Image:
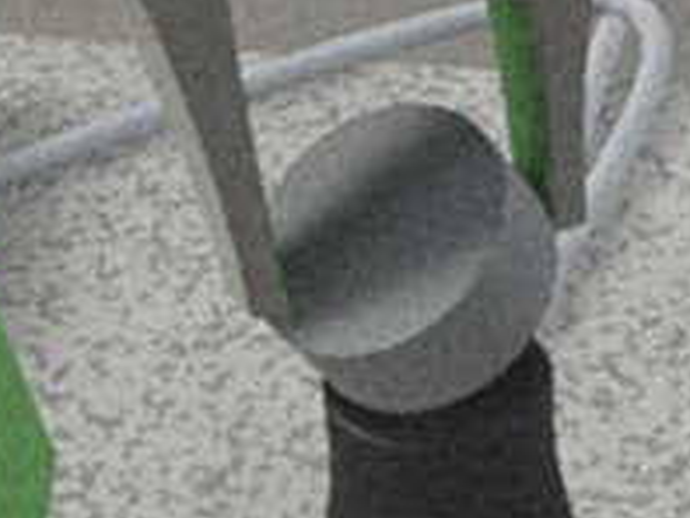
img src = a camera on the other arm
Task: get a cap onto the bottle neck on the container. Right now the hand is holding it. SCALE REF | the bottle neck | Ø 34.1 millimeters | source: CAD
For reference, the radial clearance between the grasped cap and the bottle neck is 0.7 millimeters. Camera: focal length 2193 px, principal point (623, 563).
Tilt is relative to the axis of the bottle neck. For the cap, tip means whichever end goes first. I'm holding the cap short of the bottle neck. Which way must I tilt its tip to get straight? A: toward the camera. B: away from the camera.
A
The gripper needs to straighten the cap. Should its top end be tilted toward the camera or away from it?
away
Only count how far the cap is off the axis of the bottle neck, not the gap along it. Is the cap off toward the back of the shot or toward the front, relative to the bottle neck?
Toward the front
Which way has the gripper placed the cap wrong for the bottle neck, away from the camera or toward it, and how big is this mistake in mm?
Toward the camera, 1.3 mm.
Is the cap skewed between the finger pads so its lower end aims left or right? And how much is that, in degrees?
30 deg right
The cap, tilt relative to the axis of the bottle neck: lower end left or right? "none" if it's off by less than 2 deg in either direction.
right
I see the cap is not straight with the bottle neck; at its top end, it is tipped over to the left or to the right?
It is tipped to the left.
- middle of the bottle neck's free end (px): (437, 374)
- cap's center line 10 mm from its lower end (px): (399, 252)
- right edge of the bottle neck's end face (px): (548, 366)
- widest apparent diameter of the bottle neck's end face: 224 px
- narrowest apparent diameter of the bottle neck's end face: 135 px
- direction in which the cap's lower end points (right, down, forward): [0.38, 0.38, 0.84]
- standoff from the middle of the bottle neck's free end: 16.1 mm
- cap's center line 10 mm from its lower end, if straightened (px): (428, 228)
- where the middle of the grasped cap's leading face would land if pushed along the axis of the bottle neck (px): (439, 379)
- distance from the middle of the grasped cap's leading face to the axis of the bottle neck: 1.3 mm
